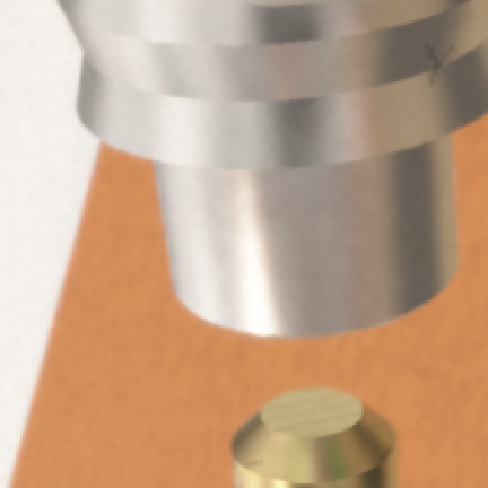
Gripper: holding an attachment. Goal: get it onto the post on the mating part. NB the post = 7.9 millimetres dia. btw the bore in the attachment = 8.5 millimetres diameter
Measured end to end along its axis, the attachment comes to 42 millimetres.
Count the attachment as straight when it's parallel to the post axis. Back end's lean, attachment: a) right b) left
b
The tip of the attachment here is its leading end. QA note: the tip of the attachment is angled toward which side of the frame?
Right
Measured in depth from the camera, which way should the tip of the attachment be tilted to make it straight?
Toward the camera
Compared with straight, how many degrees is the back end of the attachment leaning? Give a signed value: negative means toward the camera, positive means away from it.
-2°
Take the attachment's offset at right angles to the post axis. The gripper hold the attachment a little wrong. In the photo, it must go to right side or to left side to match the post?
Left side
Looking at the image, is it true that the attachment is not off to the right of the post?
No
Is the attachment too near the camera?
Yes
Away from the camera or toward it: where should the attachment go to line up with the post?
Away from it
